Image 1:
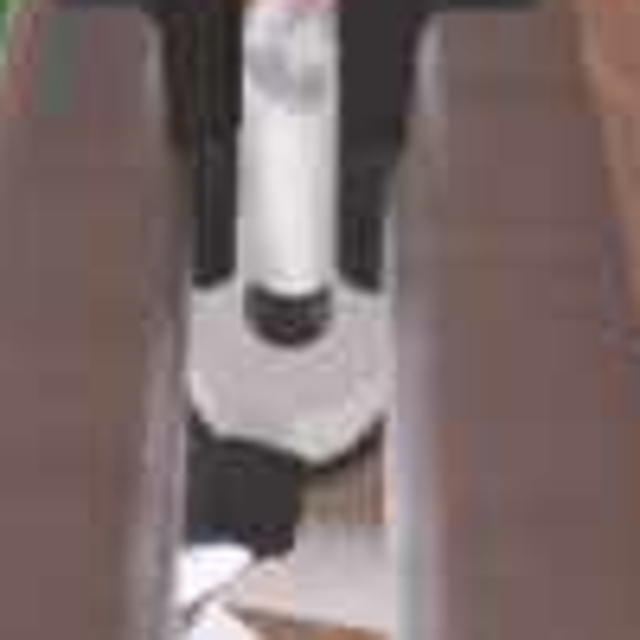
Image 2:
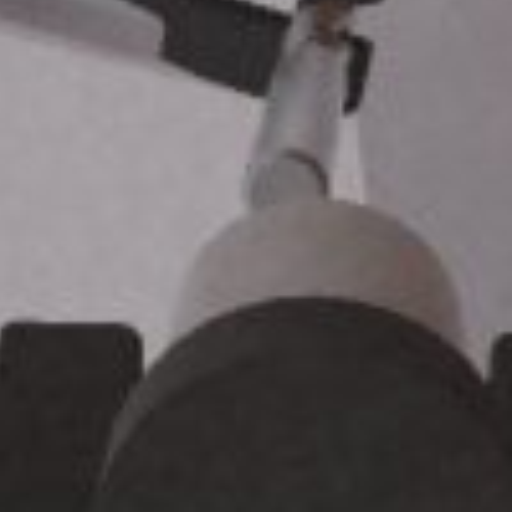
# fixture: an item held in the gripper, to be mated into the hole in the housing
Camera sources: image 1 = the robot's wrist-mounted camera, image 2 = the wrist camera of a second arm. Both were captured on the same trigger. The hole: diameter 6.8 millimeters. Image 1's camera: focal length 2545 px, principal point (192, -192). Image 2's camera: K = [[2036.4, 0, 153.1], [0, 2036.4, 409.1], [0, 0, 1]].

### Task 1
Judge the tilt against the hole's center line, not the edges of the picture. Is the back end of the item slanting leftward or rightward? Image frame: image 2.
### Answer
It slants rightward.
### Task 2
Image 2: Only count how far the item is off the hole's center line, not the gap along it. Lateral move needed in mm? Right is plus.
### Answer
2.5 mm
